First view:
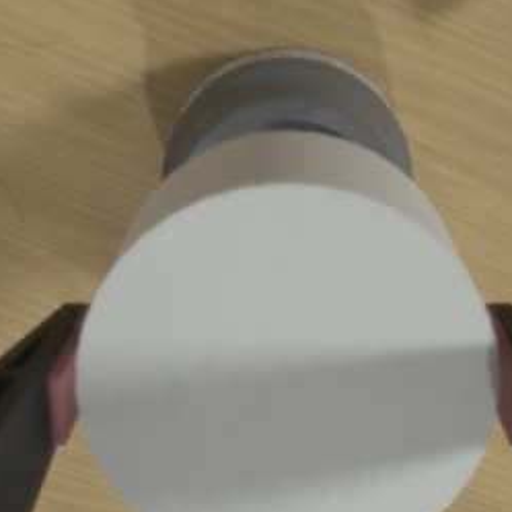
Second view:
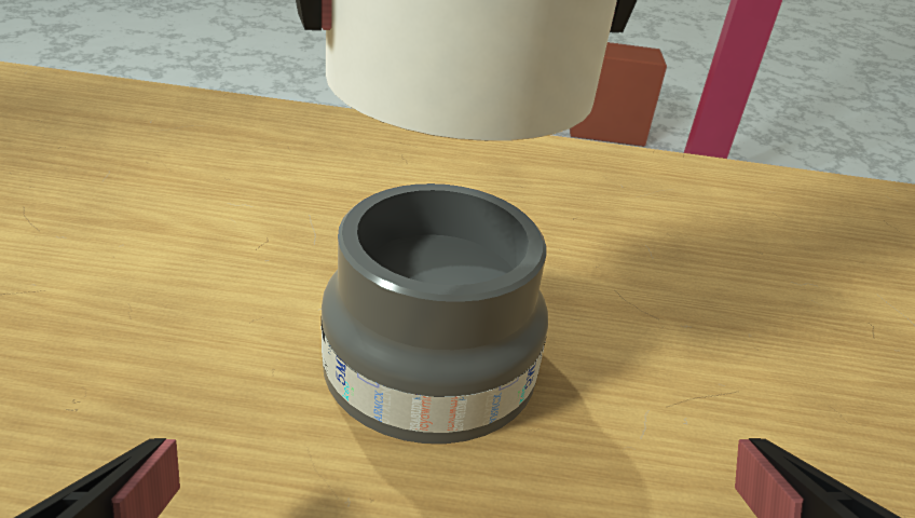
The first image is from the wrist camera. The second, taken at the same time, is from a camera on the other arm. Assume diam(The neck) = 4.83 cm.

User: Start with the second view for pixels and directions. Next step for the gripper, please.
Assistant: It's lined up and straight, so push it straight on.

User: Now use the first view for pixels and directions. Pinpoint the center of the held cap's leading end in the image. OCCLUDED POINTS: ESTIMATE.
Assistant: (287,297)

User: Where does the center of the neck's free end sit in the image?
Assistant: (288,217)

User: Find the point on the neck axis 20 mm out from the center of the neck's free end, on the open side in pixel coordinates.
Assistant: (289,257)

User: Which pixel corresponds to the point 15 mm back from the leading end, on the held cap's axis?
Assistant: (287,344)

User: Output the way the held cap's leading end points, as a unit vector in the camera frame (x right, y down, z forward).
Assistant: [0.00, -0.19, 0.98]

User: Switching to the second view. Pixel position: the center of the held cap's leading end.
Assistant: (460,83)

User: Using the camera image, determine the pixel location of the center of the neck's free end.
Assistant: (443,232)

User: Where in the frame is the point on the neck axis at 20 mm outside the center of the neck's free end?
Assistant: (451,155)

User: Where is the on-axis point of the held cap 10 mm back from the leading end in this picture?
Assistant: (466,33)

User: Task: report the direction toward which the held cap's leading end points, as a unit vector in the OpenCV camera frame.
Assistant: [-0.10, 0.82, 0.57]

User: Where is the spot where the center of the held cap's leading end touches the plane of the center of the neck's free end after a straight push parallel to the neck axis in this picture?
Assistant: (445,233)

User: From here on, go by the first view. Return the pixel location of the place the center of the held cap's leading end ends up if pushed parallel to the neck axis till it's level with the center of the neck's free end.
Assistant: (286,217)
